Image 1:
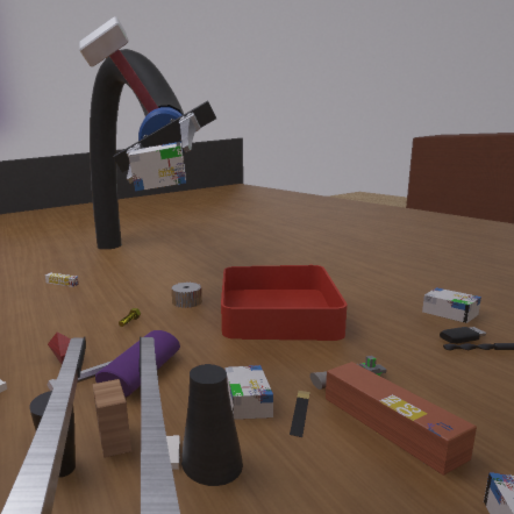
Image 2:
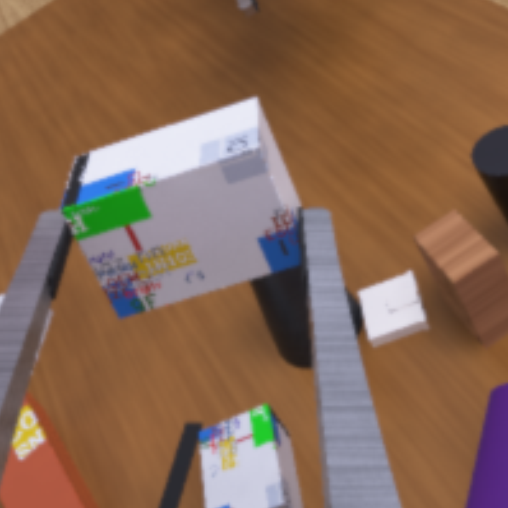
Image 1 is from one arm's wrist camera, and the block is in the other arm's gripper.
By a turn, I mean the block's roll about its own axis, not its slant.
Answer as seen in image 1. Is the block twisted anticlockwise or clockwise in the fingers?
clockwise

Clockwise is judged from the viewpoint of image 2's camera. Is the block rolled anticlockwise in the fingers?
yes

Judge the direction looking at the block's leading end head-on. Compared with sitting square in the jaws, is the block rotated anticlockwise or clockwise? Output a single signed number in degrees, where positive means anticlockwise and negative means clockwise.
-20
